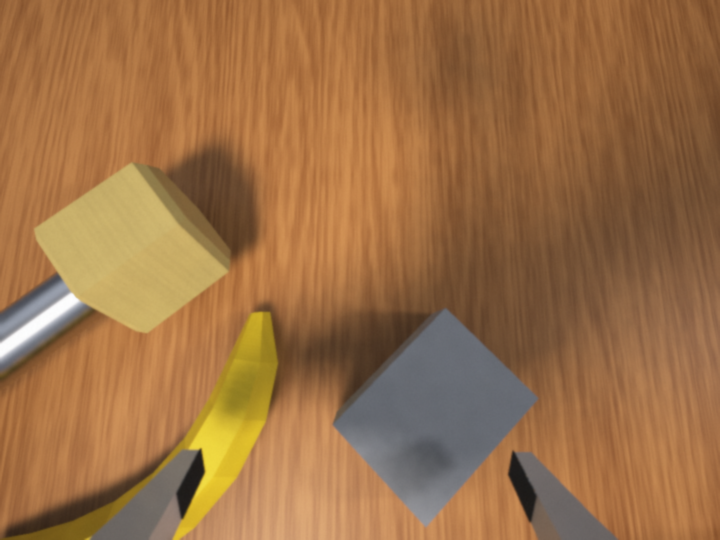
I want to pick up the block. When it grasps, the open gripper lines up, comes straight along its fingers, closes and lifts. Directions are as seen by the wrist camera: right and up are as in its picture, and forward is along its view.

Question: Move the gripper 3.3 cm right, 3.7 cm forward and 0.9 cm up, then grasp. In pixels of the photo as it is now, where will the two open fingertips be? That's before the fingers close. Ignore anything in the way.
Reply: [316, 395] and [551, 397]

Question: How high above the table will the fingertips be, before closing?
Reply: 0.9 cm

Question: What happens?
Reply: It's held firmly, and lifts cleanly.
